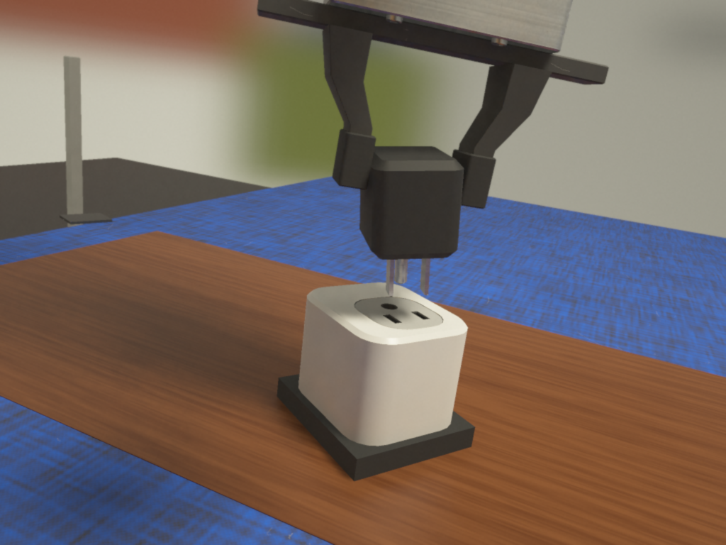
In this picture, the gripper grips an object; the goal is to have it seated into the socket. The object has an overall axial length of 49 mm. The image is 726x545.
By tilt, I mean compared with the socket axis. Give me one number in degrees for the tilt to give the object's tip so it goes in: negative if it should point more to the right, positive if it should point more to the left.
+5.1°
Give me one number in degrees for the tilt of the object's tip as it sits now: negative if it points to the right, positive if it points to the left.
-5.1°
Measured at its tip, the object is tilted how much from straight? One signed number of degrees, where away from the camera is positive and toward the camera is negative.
+3.8°
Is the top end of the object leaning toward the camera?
Yes
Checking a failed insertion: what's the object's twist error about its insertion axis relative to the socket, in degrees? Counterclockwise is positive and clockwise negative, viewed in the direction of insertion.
-23.7°
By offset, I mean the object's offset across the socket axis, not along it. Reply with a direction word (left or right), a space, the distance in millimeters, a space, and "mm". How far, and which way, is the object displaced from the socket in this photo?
right 1 mm
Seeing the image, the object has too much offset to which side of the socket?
The right
